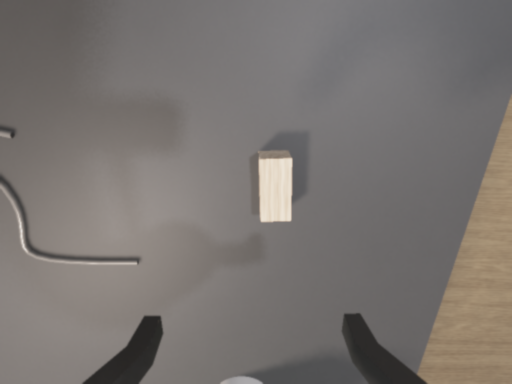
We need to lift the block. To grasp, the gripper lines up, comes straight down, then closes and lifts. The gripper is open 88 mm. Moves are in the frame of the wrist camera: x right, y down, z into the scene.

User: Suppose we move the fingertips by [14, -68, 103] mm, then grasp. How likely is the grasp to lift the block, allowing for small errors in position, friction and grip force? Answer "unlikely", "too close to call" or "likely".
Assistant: too close to call

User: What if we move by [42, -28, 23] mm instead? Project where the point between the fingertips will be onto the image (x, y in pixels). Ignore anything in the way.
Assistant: [328, 256]

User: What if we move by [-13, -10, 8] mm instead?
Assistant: [228, 296]

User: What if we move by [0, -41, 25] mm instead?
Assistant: [253, 233]

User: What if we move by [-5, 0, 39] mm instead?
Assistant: [244, 296]
